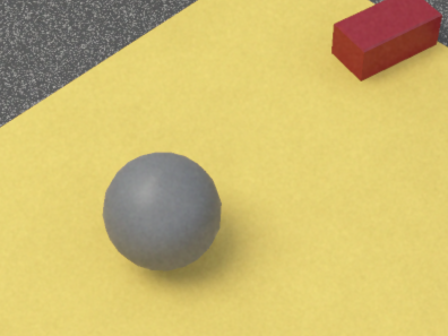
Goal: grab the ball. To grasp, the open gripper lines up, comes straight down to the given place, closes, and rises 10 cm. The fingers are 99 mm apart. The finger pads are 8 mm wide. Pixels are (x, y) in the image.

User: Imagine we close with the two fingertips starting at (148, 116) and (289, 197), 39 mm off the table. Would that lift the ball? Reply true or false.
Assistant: false
